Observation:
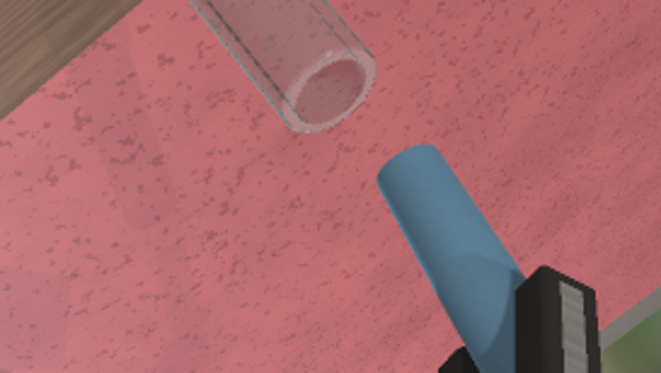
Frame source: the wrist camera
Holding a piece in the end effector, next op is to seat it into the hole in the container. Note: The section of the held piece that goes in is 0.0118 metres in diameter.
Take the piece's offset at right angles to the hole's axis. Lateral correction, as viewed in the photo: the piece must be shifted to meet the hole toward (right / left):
Left
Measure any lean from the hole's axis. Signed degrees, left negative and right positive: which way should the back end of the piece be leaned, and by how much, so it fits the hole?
+7.2°
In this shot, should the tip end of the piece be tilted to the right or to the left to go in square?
It should be tilted to the left.
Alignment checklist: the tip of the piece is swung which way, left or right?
right
